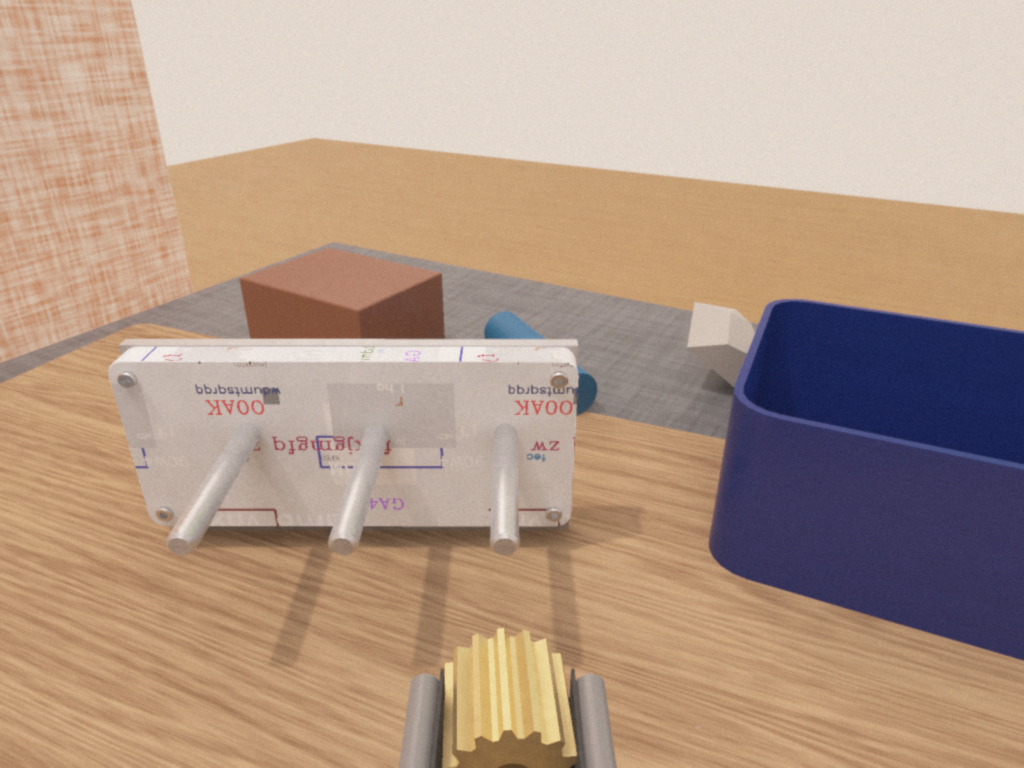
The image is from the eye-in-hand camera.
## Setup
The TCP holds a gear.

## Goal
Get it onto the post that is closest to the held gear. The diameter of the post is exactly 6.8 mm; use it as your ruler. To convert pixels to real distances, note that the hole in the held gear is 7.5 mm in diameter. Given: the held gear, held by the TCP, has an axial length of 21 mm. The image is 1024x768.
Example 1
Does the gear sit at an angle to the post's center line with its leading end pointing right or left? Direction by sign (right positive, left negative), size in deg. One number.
-3
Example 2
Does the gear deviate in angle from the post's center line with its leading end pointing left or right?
Left
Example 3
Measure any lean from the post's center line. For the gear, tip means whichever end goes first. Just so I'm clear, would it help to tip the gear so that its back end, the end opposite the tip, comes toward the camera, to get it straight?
No
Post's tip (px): [504, 546]
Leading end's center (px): [504, 674]
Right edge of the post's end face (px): [515, 546]
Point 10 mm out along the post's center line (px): [504, 577]
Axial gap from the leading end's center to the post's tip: 35.3 mm
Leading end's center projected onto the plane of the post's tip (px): [504, 546]
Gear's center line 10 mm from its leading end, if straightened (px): [503, 722]
